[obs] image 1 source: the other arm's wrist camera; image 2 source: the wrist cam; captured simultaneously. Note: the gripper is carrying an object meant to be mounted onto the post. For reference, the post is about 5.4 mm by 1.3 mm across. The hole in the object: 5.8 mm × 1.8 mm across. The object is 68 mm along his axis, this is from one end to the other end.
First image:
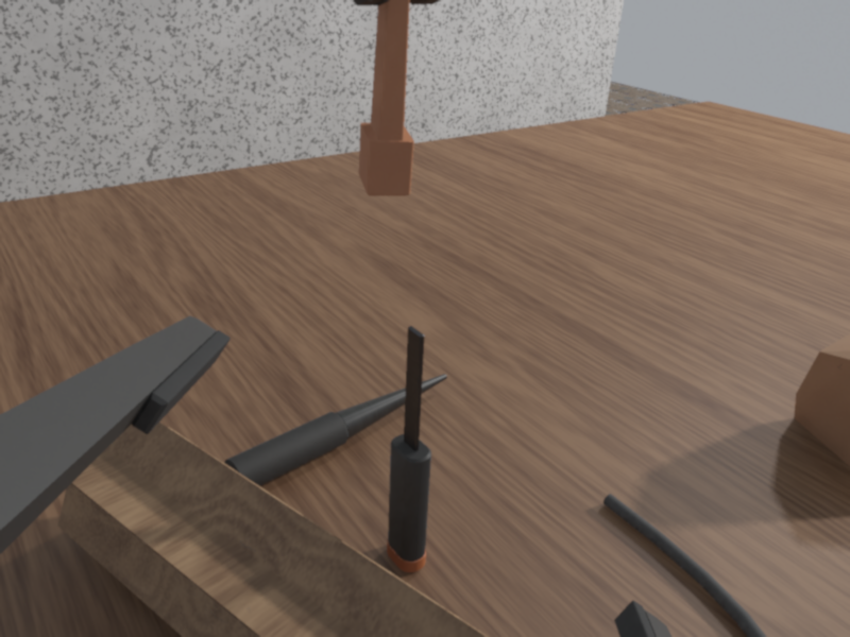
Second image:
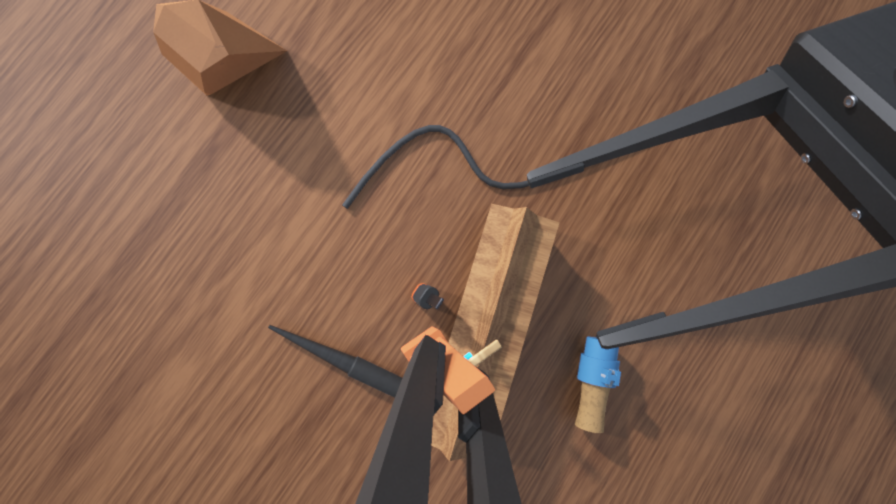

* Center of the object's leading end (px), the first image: (383, 184)
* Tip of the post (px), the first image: (416, 330)
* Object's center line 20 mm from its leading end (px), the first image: (388, 96)
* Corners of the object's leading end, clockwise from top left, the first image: (358, 174), (398, 174), (410, 196), (367, 196)
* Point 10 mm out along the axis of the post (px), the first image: (417, 291)
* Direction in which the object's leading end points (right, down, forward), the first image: [-0.08, 0.85, 0.51]
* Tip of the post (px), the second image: (439, 303)
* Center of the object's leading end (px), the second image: (423, 348)
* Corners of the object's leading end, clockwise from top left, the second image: (400, 348), (432, 325), (447, 348), (415, 371)
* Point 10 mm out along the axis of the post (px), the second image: (443, 305)
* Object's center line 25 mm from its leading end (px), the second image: (436, 359)
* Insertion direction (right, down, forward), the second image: [-0.17, 0.02, 0.98]
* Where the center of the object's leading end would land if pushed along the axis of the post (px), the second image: (415, 335)
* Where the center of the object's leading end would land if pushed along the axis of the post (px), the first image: (381, 300)
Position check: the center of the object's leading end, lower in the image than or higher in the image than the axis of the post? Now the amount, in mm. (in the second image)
Lower, 13.1 mm
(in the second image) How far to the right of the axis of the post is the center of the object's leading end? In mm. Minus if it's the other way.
-10.5
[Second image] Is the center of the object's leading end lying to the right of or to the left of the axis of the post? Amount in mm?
Left, 10.5 mm
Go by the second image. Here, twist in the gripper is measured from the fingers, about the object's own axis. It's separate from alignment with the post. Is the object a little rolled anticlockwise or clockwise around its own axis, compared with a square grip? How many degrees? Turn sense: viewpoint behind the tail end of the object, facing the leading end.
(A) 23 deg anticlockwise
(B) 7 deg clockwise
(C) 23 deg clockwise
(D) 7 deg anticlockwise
C
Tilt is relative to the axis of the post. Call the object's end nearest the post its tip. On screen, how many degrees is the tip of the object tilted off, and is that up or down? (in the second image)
3°, down
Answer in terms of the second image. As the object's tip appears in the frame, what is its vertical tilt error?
Tip tilted down
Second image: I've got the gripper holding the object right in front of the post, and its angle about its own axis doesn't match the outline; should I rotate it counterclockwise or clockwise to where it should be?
Rotate it 23° counterclockwise.
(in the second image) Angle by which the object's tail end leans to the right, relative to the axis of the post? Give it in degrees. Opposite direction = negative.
+2
